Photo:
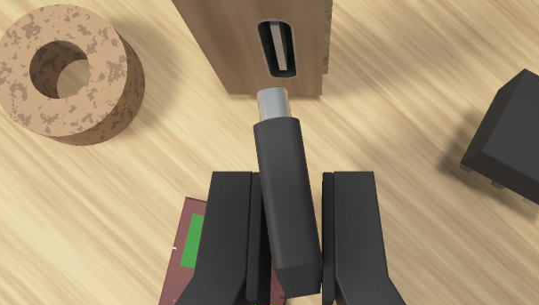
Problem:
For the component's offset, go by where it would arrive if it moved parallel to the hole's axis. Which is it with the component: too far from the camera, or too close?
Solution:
Too close to the camera, 2.8 mm.

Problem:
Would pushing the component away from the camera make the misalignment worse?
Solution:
No

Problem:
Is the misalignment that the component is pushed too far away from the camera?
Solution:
No

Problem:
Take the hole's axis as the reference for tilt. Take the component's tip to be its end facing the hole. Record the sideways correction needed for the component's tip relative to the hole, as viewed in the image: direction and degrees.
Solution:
Right, 9°

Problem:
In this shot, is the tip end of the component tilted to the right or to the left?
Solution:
It's tilted to the left.

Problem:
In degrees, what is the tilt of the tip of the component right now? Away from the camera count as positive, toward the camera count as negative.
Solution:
+7°

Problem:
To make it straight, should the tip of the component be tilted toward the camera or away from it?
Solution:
The tip should be tilted 7° toward the camera.
